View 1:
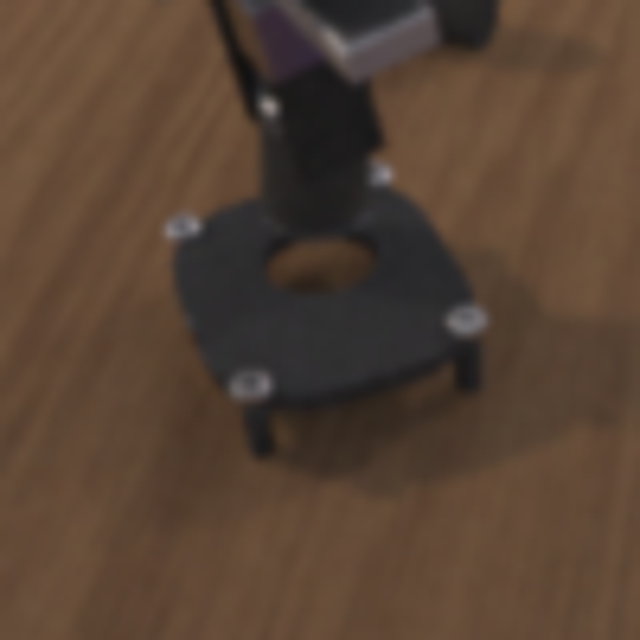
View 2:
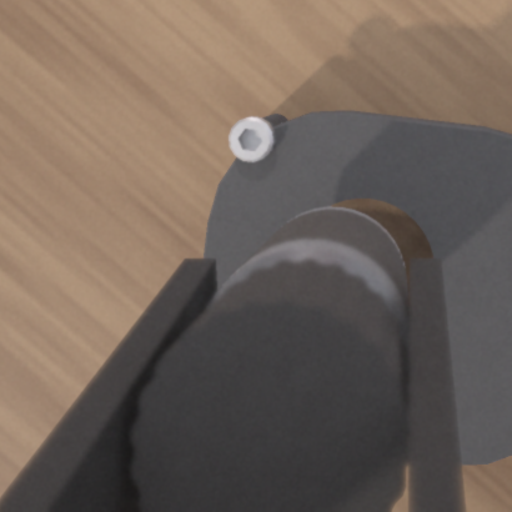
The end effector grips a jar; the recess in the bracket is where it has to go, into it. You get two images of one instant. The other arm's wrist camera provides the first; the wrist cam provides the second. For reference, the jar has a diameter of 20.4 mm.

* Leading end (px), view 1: [314, 218]
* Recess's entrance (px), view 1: [319, 256]
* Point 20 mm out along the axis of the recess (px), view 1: [309, 170]
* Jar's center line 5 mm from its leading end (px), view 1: [314, 196]
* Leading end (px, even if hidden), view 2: [333, 279]
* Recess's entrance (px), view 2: [362, 271]
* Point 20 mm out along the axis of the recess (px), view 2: [347, 331]
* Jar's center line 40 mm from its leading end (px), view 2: [276, 433]
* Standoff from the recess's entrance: 6 mm
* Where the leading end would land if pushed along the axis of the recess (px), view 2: [338, 263]
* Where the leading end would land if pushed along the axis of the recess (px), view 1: [317, 245]
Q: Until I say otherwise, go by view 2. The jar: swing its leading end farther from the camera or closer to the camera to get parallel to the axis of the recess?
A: Closer
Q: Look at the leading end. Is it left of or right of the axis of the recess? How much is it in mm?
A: Left, 4 mm
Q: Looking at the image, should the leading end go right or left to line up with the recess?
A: Right
